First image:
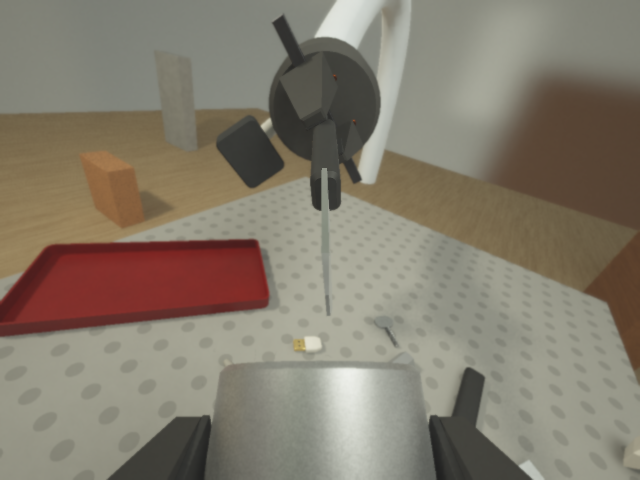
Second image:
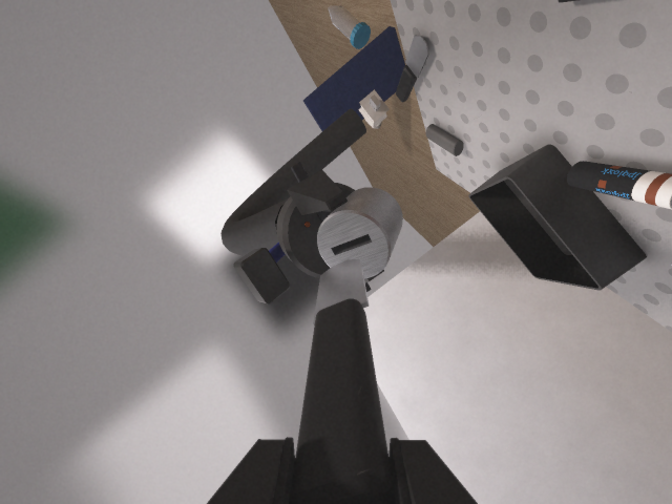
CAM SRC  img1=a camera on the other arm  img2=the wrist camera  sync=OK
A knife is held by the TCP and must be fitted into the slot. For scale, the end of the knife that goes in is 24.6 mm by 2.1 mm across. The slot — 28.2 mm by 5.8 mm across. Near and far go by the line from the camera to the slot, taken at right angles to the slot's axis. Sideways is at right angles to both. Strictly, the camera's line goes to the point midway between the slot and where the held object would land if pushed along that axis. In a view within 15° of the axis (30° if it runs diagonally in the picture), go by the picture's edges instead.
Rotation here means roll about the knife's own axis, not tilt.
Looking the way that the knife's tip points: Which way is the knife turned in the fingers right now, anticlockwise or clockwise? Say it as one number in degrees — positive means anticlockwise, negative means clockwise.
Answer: 24
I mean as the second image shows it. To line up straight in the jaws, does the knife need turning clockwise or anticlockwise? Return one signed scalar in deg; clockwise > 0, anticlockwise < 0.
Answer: 24
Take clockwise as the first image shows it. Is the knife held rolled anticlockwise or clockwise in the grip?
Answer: Clockwise
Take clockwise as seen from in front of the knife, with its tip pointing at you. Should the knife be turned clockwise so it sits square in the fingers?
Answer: No
